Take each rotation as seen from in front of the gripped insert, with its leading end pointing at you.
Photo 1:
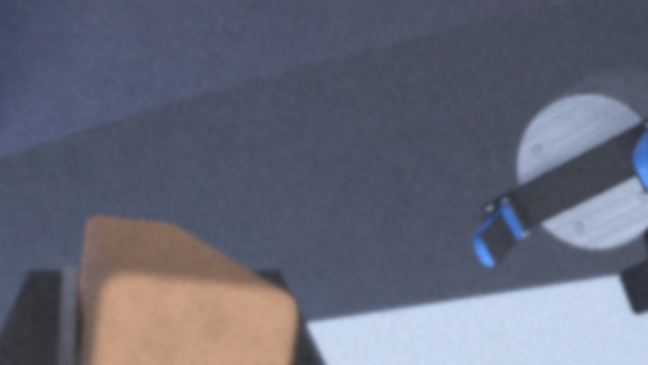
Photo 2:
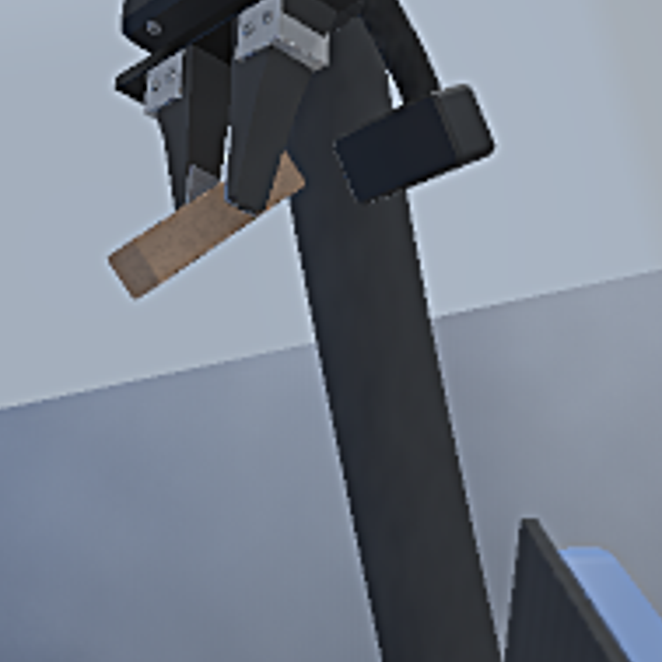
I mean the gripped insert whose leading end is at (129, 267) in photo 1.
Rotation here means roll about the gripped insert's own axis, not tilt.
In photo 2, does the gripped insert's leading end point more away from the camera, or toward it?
toward

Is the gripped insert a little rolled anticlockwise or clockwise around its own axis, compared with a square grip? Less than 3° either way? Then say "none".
anticlockwise
